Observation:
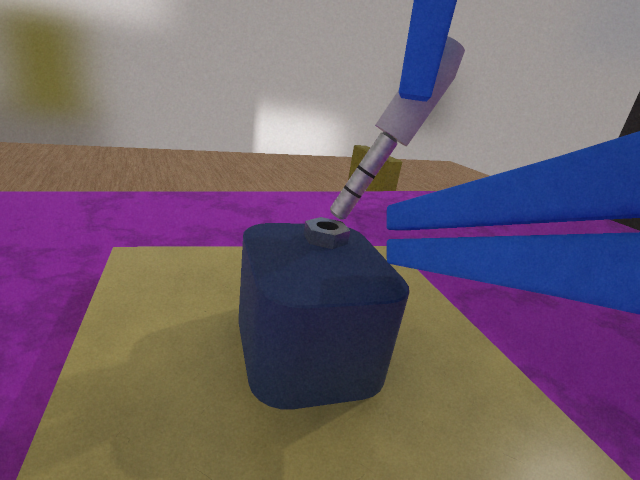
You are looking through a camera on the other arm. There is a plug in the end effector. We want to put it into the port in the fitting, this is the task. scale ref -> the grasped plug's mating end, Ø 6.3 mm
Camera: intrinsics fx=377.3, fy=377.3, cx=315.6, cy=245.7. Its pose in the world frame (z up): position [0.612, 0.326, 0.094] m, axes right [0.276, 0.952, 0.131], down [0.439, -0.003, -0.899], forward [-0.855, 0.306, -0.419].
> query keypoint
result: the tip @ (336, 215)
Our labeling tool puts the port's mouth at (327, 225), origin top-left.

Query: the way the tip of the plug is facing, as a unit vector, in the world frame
[-0.04, -0.43, -0.90]

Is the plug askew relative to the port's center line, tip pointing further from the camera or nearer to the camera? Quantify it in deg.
8 degrees nearer

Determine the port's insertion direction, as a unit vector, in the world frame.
[0.00, 0.00, -1.00]

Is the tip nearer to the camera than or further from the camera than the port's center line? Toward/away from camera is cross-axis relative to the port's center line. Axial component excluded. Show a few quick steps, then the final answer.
Tip at (336, 215), port at (327, 225)
Gap along the axis ≈ 1.1 mm
Pushed straight in, it lands at (335, 218)
Its miss has a component of 8.1 px further from the camera
Scale that way ≈ 1.11 px/mm
Offset = 8.1 / 1.11 = 7.3 mm
So: further

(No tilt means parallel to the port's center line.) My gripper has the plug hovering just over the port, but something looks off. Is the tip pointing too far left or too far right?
Too far left.

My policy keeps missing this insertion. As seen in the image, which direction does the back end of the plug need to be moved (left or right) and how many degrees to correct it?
Left, 25 degrees

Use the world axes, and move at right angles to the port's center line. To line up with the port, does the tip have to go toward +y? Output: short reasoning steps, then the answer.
Move to the right ≈ -2.3 mm, along [0.37, 0.93, 0.00]
Move further from the camera ≈ -7.3 mm, along [-0.93, 0.37, 0.00]
y: -2.3 × 0.93 + -7.3 × 0.37 = -4.8 mm
So: no

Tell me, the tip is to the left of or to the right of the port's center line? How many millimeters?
2.3 mm right

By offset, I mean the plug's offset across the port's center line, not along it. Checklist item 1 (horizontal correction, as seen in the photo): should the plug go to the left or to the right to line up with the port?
Left

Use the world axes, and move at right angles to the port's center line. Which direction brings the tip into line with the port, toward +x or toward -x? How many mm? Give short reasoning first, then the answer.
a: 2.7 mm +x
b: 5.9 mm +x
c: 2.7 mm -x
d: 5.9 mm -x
Move to the right ≈ -2.3 mm, along [0.37, 0.93, 0.00]
Move further from the camera ≈ -7.3 mm, along [-0.93, 0.37, 0.00]
x: -2.3 × 0.37 + -7.3 × -0.93 = 5.9 mm
So: b

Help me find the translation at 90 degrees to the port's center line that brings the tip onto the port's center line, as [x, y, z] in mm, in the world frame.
[5.9, -4.8, 0.0]

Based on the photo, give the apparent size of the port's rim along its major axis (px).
23

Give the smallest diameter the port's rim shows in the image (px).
8

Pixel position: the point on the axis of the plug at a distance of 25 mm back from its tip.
(381, 149)

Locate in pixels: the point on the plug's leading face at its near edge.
(336, 217)

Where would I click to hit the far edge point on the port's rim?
(328, 221)

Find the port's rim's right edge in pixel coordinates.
(338, 227)

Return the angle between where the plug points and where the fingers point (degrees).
26

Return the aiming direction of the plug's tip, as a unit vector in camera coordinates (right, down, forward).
[-0.54, 0.79, 0.28]

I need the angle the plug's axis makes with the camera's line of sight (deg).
79

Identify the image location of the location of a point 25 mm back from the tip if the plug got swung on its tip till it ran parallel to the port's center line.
(349, 138)
